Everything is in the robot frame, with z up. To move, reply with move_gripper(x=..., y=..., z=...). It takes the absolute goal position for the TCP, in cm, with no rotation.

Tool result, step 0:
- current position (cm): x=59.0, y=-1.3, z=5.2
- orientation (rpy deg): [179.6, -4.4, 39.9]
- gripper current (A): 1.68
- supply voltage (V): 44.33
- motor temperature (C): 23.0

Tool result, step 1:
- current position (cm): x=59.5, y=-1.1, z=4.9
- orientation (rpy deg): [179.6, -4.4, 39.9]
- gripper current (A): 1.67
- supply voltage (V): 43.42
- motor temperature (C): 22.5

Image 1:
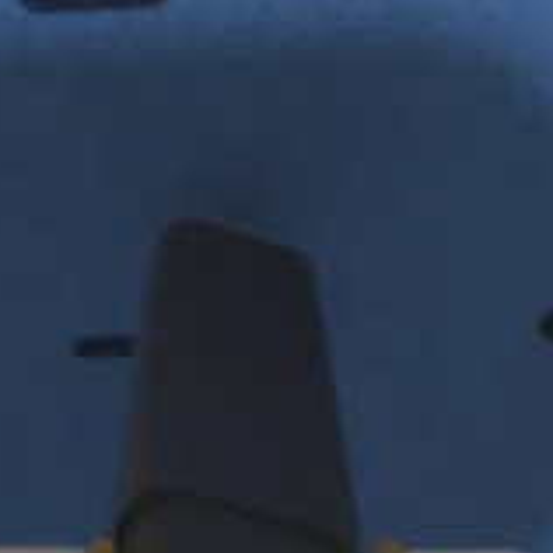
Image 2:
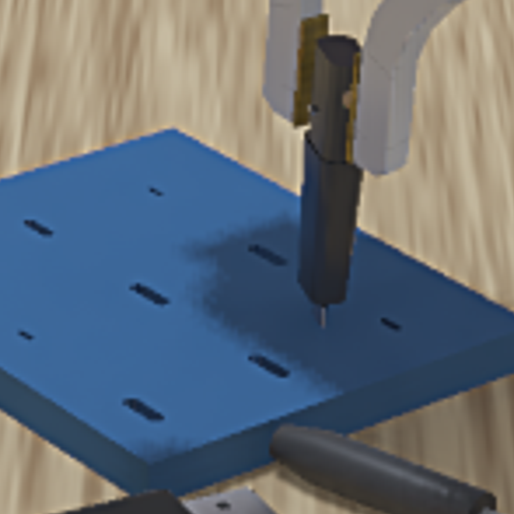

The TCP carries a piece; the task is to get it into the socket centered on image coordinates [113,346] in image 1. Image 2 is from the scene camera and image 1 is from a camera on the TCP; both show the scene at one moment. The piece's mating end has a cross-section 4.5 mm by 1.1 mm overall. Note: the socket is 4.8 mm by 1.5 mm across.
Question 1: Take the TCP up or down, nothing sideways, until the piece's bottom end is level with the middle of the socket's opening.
move_gripper(x=59.5, y=-1.1, z=4.9)
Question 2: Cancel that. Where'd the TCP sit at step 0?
x=59.0, y=-1.3, z=5.2
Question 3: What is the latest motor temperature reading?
22.5 C
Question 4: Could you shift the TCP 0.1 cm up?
move_gripper(x=59.5, y=-1.1, z=5.0)
